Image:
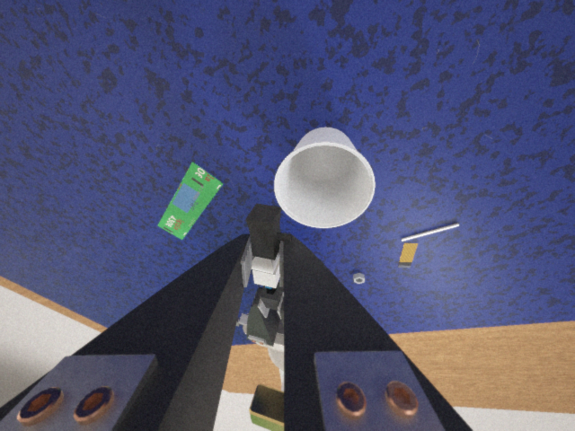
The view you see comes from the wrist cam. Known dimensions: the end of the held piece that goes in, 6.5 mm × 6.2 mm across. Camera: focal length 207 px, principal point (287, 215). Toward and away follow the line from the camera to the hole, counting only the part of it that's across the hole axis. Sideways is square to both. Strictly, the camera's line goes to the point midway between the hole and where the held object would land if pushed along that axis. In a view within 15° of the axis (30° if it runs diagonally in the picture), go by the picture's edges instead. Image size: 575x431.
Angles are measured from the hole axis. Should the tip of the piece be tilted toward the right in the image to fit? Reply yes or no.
yes
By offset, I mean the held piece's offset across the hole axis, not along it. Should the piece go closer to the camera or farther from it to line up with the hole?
Farther
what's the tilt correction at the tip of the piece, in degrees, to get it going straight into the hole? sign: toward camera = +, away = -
-9°
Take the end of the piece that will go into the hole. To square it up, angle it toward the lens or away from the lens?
Away from the lens
